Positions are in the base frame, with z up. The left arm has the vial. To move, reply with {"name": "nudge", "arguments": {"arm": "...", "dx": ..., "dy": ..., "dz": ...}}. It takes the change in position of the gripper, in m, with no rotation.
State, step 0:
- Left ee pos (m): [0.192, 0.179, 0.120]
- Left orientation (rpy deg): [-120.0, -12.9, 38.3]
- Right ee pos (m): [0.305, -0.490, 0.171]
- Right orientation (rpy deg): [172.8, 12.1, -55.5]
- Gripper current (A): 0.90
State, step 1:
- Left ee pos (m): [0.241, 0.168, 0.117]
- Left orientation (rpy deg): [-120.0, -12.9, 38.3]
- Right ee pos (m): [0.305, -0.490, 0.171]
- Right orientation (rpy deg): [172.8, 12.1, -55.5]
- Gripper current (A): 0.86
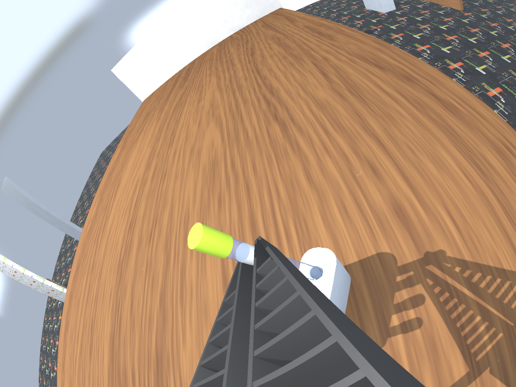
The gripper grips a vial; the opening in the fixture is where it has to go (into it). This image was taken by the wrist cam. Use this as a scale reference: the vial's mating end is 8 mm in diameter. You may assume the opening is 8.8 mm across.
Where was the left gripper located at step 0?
[0.192, 0.179, 0.120]
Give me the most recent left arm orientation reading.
[-120.0, -12.9, 38.3]
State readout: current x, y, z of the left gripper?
[0.241, 0.168, 0.117]
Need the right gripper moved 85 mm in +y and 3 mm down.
{"name": "nudge", "arguments": {"arm": "right", "dx": 0.000, "dy": 0.085, "dz": -0.003}}
